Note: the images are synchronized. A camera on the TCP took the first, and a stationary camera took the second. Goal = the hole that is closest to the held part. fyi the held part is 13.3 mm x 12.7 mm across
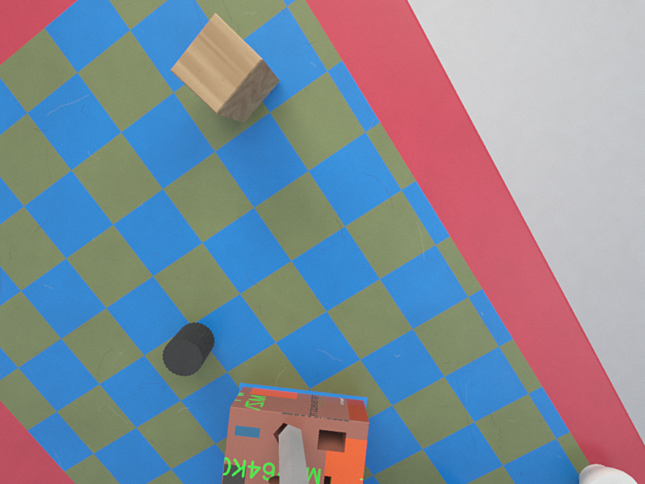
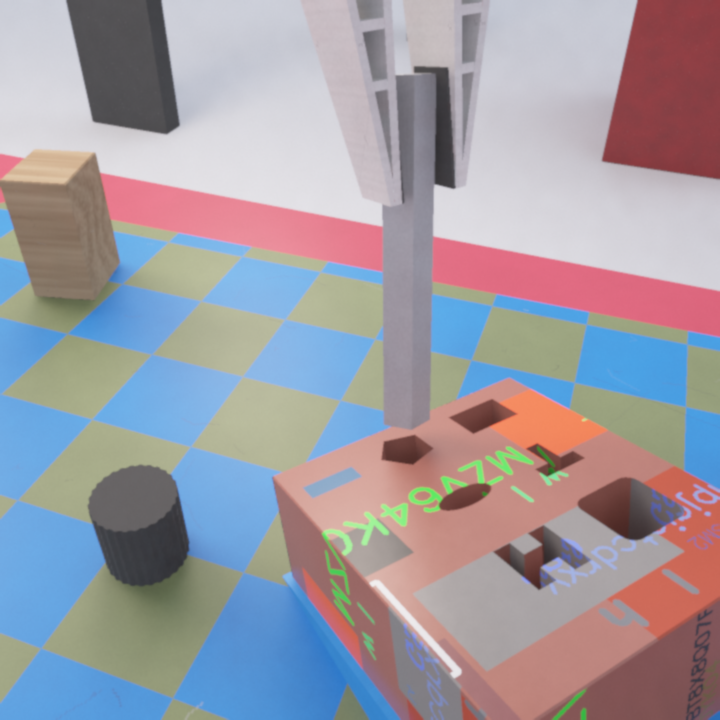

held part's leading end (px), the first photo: (290, 436)
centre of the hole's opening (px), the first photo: (286, 435)
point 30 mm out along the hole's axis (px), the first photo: (280, 461)
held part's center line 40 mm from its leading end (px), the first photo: (293, 472)
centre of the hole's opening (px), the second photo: (405, 449)
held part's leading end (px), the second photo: (404, 418)
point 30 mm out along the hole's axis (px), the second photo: (394, 354)
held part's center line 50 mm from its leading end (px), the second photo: (405, 244)
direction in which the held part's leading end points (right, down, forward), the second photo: [0.02, 0.92, 0.38]
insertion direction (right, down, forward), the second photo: [0.12, 0.89, 0.45]
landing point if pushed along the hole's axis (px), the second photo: (407, 440)
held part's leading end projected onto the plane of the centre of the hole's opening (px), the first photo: (291, 430)
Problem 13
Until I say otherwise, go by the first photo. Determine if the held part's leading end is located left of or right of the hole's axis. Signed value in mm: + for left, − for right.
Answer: -3
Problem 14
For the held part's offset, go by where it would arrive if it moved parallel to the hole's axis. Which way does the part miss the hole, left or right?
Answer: right
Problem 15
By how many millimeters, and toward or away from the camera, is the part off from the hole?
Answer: 4 mm toward the camera.
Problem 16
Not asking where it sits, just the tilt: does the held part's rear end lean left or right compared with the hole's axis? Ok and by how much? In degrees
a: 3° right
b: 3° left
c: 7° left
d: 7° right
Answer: d
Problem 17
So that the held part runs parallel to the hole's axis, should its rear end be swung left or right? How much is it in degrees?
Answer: left, 7°
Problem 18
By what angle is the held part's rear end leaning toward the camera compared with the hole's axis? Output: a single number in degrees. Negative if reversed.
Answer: 2
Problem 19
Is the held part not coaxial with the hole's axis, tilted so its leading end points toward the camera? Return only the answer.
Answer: no
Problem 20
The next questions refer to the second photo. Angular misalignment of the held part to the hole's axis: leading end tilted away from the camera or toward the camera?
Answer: toward
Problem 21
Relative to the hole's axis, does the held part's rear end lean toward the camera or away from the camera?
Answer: away
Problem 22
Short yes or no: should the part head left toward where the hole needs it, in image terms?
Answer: Yes
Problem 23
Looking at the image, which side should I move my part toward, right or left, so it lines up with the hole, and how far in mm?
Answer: Left, 1 mm
